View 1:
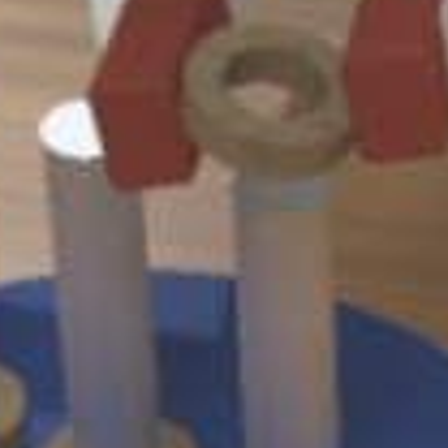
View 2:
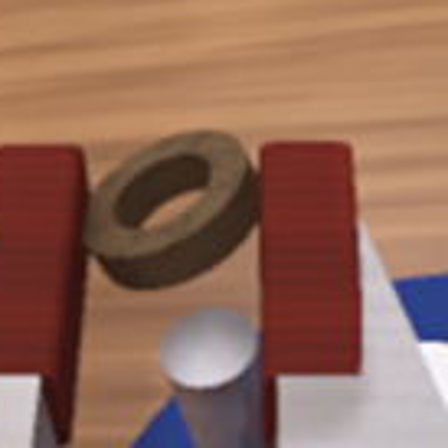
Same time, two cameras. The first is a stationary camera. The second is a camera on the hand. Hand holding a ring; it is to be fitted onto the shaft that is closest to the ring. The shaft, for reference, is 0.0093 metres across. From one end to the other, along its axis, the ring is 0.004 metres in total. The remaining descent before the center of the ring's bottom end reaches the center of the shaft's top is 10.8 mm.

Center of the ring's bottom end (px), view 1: (267, 120)
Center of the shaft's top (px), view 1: (280, 186)
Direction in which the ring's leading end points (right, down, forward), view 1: [-0.20, 0.60, 0.78]
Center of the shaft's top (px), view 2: (208, 346)
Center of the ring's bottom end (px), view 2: (183, 226)
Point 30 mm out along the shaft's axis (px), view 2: (119, 99)
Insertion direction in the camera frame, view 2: [0.21, 0.69, 0.70]
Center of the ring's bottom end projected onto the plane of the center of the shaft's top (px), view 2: (210, 305)
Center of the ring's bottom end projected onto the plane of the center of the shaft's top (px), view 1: (272, 218)
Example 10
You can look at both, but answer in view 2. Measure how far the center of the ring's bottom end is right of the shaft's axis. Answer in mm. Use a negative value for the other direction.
1.5
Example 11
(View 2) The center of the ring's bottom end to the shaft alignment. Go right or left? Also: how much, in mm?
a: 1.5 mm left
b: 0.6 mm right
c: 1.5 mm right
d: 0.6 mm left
a
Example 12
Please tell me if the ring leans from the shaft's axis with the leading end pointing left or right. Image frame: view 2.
Right
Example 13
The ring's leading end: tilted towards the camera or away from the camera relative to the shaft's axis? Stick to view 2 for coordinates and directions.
Towards
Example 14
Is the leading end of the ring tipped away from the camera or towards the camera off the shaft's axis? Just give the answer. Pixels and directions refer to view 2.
Towards
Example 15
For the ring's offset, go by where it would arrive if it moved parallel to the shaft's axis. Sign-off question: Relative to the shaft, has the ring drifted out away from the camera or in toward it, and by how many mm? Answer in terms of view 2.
Out away from the camera, 4.9 mm
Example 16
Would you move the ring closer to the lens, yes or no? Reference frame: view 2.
Yes
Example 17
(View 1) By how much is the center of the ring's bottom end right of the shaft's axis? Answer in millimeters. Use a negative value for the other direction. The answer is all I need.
-0.9
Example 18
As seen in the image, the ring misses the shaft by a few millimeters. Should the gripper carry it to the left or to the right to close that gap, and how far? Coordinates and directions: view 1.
To the right, 0.9 mm
